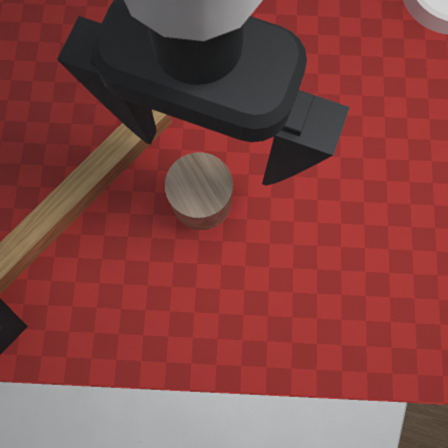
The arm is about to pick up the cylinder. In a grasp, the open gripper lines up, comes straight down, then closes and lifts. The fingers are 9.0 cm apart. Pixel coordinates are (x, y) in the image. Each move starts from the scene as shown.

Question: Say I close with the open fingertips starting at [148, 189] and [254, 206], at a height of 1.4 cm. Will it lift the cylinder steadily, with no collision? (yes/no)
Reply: yes

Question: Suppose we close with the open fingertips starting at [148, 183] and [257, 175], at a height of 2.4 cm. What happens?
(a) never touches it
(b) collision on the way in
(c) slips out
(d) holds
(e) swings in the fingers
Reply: d

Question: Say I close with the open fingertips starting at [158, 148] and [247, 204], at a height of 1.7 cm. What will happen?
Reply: It's held firmly, and lifts cleanly.

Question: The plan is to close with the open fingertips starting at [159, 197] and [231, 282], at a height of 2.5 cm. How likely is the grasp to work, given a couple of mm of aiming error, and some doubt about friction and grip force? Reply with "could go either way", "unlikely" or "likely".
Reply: unlikely

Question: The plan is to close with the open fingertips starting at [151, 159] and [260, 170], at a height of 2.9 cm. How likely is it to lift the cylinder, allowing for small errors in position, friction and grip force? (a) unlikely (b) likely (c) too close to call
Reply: c

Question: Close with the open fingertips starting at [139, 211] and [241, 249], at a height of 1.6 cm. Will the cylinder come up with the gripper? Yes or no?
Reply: No

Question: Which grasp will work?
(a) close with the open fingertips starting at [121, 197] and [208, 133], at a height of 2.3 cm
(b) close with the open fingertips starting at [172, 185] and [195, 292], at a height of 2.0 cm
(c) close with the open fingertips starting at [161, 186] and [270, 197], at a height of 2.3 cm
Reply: (c)

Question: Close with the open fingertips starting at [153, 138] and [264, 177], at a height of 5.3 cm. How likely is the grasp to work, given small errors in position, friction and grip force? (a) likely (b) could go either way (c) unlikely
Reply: c

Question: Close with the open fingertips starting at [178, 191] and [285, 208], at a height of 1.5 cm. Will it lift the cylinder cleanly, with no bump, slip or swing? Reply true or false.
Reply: false
